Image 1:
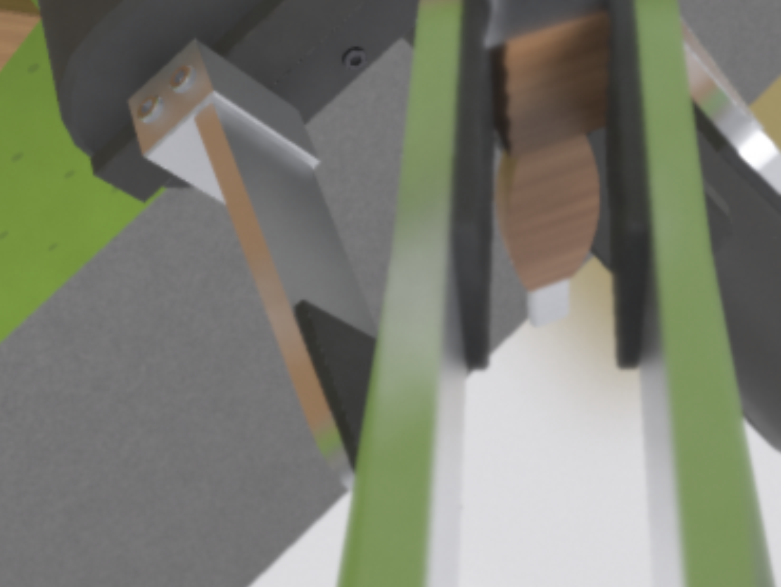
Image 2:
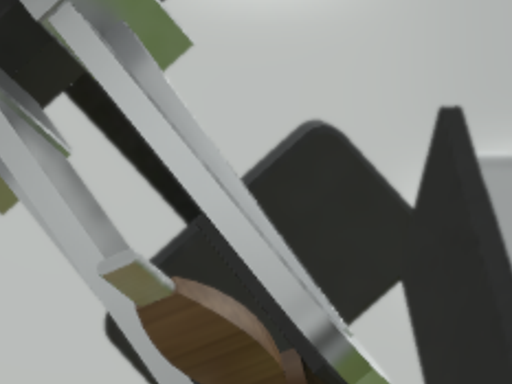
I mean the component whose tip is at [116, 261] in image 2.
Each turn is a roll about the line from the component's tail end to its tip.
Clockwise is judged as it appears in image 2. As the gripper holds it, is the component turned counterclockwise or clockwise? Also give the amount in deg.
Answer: Clockwise, 21.9°
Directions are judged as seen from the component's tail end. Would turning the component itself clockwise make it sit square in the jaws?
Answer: Yes
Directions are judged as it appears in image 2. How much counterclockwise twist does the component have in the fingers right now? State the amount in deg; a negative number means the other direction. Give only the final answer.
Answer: -21.9
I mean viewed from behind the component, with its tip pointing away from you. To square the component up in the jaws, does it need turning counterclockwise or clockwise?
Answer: Clockwise
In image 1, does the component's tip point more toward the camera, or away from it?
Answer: Away
